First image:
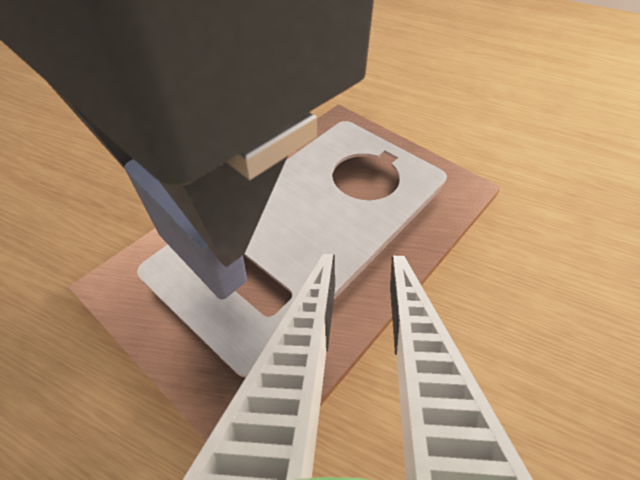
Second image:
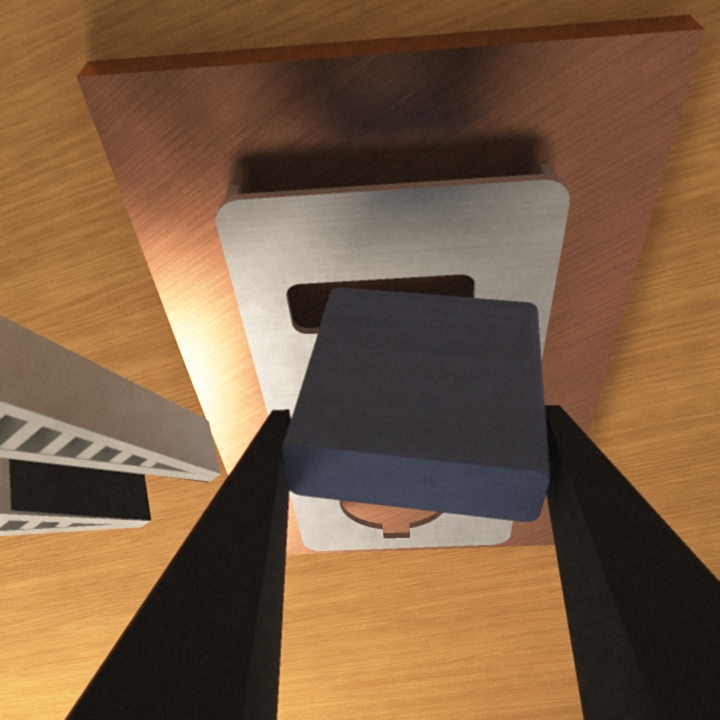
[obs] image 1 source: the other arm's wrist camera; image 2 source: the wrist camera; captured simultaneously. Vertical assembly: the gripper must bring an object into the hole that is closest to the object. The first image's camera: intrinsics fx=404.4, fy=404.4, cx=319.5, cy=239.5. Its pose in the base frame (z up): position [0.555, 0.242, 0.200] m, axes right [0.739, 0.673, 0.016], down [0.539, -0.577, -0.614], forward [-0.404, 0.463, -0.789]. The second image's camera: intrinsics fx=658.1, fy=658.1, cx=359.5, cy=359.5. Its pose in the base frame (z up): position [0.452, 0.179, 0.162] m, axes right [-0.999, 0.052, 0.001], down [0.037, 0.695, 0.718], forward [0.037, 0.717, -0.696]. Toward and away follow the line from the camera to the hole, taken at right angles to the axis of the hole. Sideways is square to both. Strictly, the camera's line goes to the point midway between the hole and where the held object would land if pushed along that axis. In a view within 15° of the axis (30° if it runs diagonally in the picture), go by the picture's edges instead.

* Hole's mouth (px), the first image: (246, 277)
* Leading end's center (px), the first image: (201, 255)
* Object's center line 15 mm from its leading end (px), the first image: (195, 239)
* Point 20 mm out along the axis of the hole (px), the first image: (241, 254)
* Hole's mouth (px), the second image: (381, 305)
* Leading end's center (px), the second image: (430, 320)
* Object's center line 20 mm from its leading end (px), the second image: (423, 377)
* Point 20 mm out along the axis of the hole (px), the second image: (382, 356)
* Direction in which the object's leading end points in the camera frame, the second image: [0.15, -0.67, 0.73]
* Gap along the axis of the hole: 22 mm
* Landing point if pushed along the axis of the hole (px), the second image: (424, 264)
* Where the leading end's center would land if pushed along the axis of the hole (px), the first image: (210, 280)
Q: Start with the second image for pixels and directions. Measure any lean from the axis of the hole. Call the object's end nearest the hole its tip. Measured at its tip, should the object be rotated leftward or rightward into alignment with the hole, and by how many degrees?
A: Leftward, 9°
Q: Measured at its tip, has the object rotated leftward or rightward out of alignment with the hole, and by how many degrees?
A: Rightward, 9°
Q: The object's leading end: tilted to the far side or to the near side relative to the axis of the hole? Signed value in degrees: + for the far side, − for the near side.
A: 4
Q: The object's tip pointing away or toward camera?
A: away
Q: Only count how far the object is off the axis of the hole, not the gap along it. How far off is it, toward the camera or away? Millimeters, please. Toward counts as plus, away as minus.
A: +13 mm
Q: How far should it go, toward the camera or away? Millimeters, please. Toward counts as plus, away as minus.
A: -13 mm
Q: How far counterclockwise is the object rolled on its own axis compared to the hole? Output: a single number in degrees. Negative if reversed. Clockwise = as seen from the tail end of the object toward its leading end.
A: -3
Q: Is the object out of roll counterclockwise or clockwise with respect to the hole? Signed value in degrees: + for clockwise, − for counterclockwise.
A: 3
